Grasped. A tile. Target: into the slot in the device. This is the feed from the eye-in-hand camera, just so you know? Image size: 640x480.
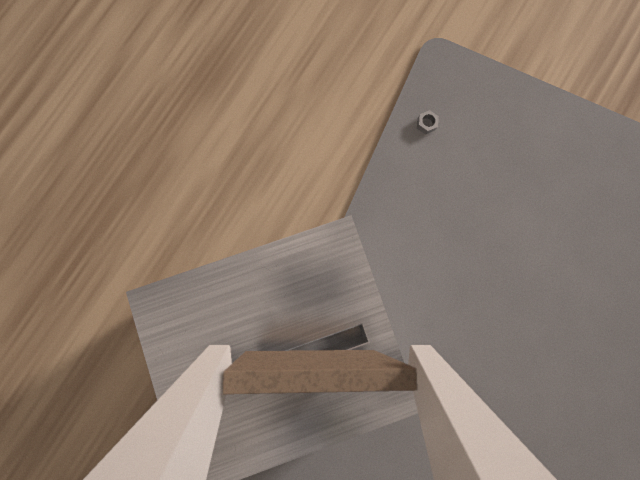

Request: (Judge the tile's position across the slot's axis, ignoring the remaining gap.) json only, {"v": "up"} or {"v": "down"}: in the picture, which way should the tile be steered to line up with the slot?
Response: {"v": "down"}
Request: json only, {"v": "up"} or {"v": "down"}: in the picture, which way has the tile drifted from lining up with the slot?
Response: {"v": "up"}
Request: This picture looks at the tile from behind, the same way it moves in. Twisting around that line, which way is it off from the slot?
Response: Clockwise.
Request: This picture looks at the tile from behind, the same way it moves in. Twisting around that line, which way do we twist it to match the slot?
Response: Counterclockwise.
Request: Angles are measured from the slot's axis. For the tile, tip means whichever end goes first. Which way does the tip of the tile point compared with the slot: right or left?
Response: Left
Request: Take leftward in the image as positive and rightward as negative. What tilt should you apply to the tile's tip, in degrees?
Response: -4°
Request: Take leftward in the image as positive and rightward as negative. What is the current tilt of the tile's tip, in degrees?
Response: 4°
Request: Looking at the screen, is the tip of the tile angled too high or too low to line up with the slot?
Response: Too low
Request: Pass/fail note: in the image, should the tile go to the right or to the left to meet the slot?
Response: To the left
